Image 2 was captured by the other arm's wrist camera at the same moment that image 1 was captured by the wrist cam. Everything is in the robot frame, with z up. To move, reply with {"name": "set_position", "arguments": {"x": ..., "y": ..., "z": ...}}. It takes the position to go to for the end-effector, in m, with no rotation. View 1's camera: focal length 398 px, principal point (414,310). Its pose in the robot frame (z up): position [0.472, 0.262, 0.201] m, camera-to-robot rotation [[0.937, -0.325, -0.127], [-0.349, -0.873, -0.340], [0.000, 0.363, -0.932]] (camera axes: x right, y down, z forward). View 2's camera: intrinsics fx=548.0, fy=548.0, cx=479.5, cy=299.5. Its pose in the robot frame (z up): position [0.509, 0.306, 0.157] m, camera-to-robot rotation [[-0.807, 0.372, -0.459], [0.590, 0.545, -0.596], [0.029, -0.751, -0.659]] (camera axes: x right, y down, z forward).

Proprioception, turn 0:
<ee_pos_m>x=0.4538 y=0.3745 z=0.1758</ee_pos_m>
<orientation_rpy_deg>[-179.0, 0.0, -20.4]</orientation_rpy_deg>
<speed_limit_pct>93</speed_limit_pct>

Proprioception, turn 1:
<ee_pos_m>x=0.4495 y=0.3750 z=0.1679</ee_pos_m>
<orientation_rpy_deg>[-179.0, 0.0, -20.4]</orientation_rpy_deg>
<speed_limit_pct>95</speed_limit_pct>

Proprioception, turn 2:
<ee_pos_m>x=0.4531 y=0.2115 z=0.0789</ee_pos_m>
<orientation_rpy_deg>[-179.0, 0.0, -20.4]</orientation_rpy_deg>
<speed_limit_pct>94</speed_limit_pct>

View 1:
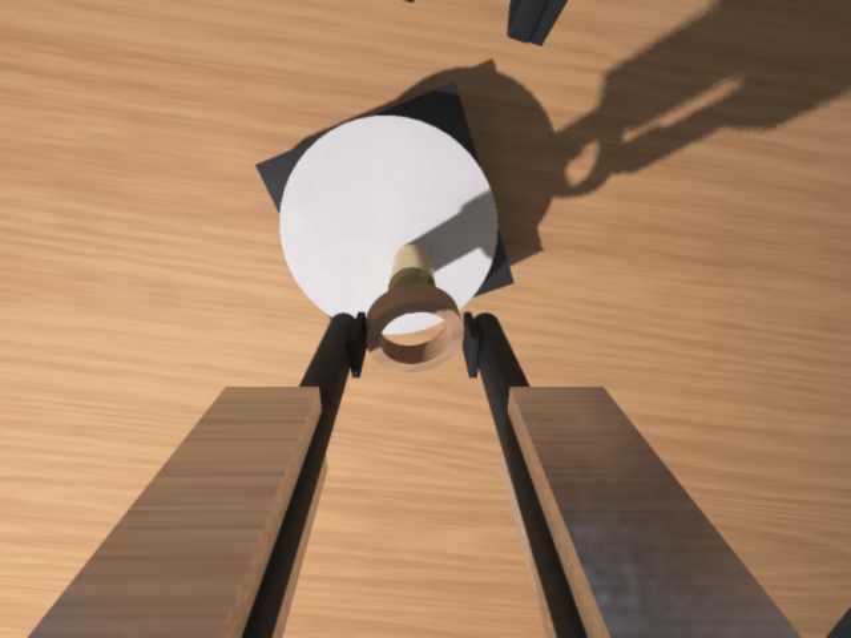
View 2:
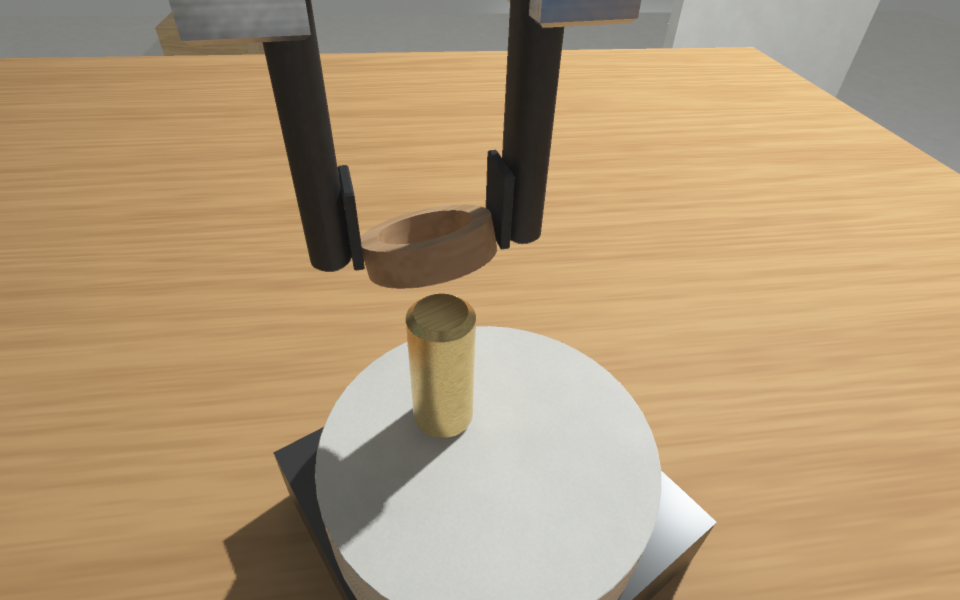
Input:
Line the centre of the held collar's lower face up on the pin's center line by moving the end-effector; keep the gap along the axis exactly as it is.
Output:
{"name": "set_position", "arguments": {"x": 0.4552, "y": 0.2178, "z": 0.0789}}
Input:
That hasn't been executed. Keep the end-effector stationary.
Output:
{"name": "set_position", "arguments": {"x": 0.4531, "y": 0.2115, "z": 0.0789}}
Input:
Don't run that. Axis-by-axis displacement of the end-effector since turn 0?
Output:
x=-0.0007 y=-0.1630 z=-0.0969
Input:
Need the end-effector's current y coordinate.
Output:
0.2115 m
